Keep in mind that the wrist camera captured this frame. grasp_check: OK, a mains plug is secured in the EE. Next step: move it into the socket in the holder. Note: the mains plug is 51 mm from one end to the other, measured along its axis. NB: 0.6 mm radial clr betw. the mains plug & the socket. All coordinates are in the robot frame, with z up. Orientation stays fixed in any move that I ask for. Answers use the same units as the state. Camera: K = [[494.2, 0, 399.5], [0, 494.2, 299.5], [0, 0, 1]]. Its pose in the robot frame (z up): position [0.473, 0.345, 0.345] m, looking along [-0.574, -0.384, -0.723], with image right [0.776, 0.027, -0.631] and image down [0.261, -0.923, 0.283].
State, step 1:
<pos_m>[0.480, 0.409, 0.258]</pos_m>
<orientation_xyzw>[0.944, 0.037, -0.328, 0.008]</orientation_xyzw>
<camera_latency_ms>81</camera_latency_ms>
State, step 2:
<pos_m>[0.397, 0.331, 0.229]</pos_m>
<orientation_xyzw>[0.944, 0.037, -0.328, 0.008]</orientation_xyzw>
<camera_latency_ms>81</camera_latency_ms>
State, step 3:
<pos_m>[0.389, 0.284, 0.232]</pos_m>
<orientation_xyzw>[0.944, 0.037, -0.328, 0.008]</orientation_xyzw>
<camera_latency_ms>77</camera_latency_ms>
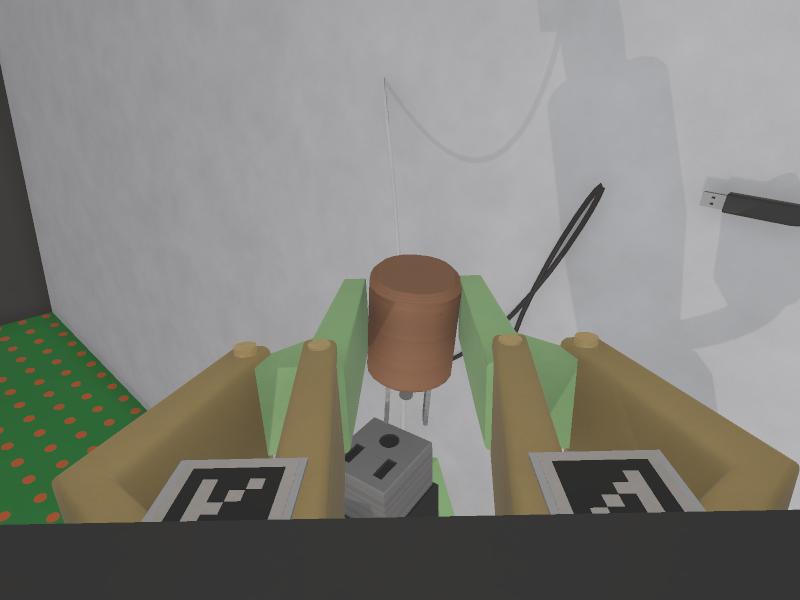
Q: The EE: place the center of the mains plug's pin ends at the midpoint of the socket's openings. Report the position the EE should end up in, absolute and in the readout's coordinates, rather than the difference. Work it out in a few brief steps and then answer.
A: Now at [0.389, 0.284, 0.232]
Move by [0.002, -0.007, 0.016]
x: 0.389 + 0.002 = 0.391
y: 0.284 - 0.007 = 0.277
z: 0.232 + 0.016 = 0.248
Answer: [0.391, 0.277, 0.248]
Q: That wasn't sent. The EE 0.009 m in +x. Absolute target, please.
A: [0.398, 0.284, 0.232]
